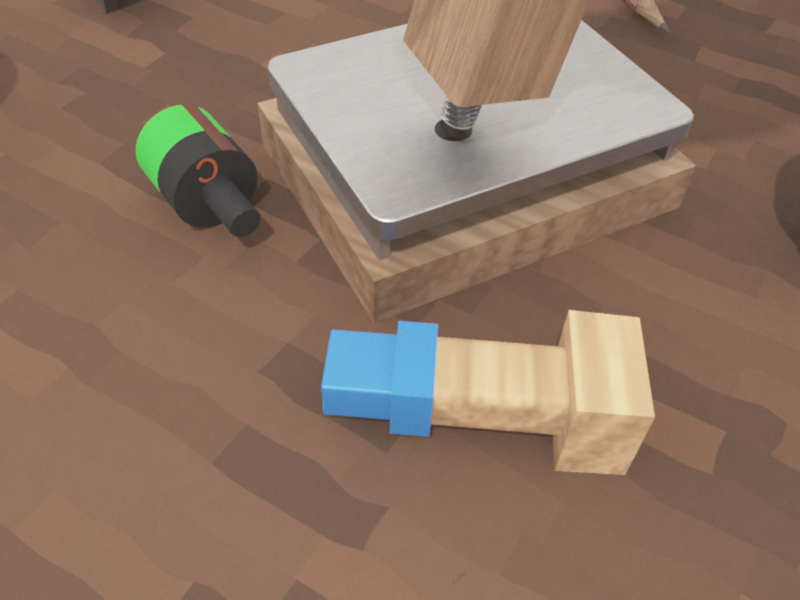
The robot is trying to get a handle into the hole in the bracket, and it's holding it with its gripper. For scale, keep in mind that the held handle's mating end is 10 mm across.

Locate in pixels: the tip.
[457, 119]
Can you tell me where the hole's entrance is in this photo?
[453, 129]
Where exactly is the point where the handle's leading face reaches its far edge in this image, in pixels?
[458, 109]
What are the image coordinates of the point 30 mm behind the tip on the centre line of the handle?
[493, 18]
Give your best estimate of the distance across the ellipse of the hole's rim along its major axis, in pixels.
38 px
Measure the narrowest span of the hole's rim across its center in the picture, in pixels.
23 px
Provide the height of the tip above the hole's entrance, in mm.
2.5 mm
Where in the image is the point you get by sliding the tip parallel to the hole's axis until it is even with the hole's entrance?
[456, 126]
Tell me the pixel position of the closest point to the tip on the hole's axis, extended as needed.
[454, 121]
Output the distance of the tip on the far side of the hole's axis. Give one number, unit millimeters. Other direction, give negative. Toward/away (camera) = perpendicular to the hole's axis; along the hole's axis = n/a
1.4
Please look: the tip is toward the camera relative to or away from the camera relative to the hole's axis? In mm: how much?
Away, 1.4 mm
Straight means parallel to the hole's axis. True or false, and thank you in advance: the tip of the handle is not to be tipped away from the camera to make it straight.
False
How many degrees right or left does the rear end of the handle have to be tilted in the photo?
12° left.
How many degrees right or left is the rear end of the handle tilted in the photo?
12° right.
